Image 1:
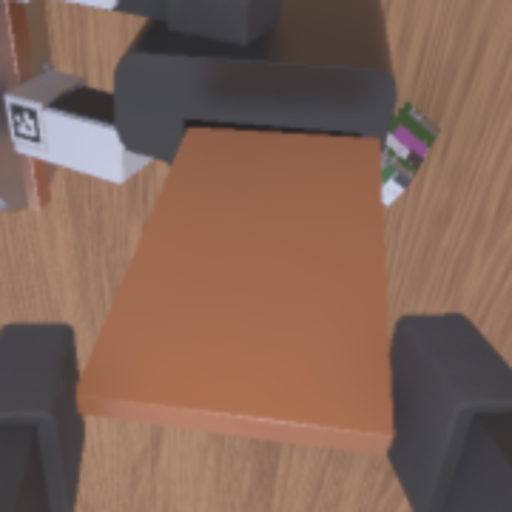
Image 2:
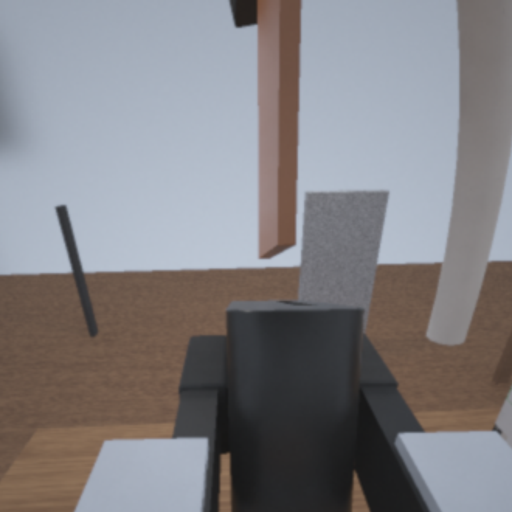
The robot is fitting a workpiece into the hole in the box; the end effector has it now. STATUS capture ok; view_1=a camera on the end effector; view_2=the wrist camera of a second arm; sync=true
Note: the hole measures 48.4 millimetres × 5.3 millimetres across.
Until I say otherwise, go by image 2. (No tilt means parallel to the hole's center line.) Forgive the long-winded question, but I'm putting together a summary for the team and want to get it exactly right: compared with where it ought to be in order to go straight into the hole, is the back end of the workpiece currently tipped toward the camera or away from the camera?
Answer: Toward
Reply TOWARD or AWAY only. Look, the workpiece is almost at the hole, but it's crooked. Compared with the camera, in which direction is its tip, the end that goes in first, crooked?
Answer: AWAY
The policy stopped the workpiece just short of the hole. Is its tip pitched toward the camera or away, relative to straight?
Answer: Its tip is pitched away from the camera.
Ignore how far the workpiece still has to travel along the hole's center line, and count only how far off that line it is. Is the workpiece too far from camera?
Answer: Yes
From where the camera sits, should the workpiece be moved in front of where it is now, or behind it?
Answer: in front
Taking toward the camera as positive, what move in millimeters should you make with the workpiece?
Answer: 2.3 mm
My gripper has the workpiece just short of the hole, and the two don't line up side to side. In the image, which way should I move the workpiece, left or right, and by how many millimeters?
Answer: Right, 5.5 mm
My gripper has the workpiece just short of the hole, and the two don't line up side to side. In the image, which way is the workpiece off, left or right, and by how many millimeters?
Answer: Left, 5.5 mm
